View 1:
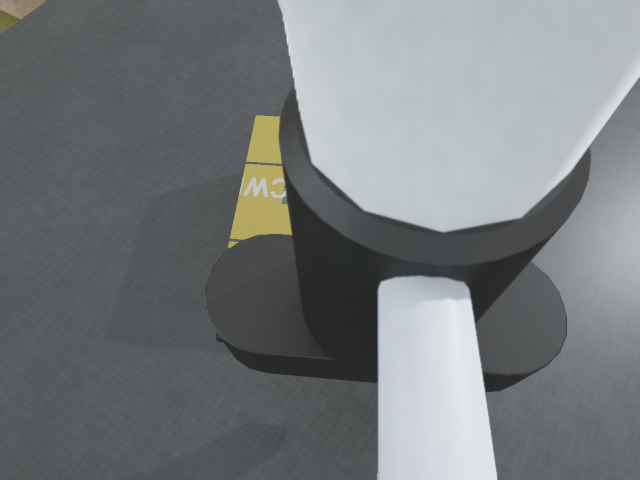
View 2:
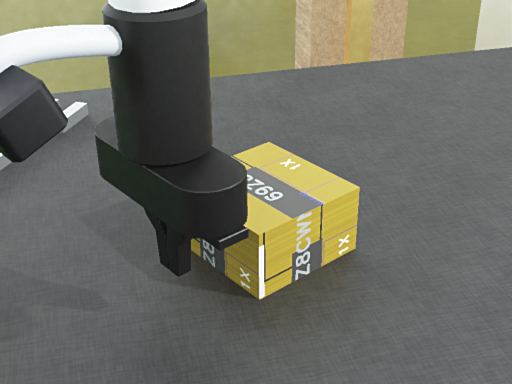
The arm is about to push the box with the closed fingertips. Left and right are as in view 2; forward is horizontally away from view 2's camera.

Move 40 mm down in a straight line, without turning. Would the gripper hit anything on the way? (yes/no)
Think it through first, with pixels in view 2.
Path of the gripper's tip: (175, 266) to (179, 321)
Height above the table: 35 mm to -5 mm
After 36 mm, a finger hits the table at (172, 317).
Answer: yes
